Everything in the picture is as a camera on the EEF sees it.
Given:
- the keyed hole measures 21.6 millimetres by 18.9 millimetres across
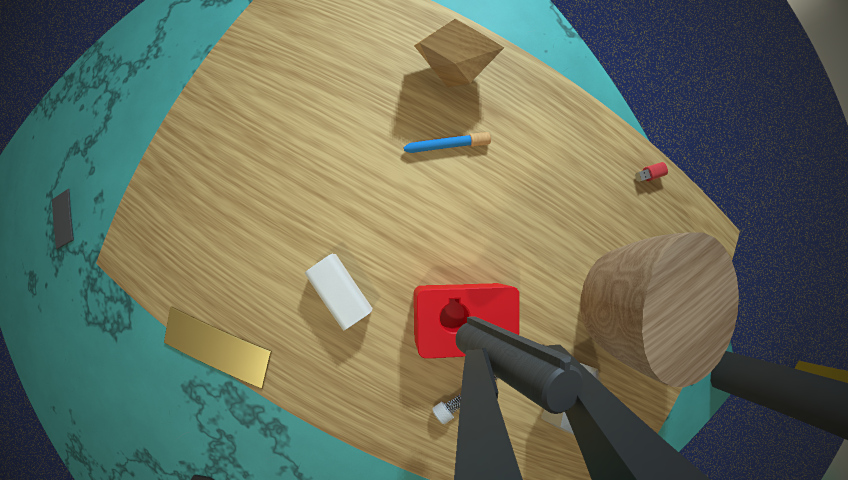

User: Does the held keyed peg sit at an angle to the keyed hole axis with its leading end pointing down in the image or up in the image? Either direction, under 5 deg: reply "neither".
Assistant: neither

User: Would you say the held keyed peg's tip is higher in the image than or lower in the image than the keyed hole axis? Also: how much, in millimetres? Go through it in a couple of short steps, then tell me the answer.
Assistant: Leading end at [469, 337], keyed hole at [454, 318]
Gap along the axis ≈ 43.1 mm
Pushed straight in, it lands at [454, 322]
Its miss has a component of 4.6 px down in the image
Scale that way ≈ 1.55 px/mm
Offset = 4.6 / 1.55 = 3.0 mm
Answer: 3.0 mm lower

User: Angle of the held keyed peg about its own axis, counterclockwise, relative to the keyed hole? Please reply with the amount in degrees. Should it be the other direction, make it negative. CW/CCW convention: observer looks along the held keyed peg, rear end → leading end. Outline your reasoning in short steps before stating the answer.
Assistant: Across its leading end, its midline runs from [469, 353] to [470, 321]
Matched to the keyed hole, that would run from [469, 353] to [470, 321]
So it's rolled about 0°
Answer: 0

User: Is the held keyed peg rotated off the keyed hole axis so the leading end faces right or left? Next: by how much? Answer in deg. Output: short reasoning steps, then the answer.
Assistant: Leading end at [469, 337]
50 mm back along its center line: [518, 365]
If it were straight, that would be at [498, 364]
The difference has a component of 21.5 px right
At about 2.45 px/mm, that's 21.5 / 2.45 = 8.8 mm
Its rear end leans asin(8.8 / 50) = 10° that way, so its leading end points left
Answer: 10 deg left

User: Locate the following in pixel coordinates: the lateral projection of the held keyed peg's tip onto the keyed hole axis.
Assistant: [469, 331]
